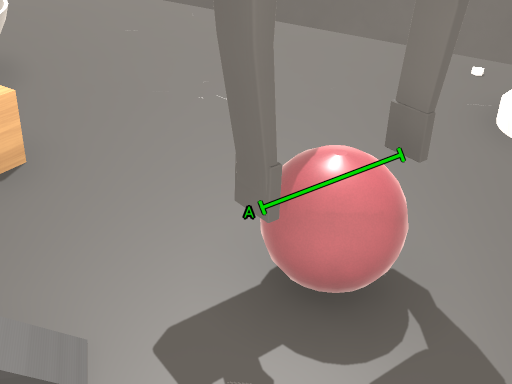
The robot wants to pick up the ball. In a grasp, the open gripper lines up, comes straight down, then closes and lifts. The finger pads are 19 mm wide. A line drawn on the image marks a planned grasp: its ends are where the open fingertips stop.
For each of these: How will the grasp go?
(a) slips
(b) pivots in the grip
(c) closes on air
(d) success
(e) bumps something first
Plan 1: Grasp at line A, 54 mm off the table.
a
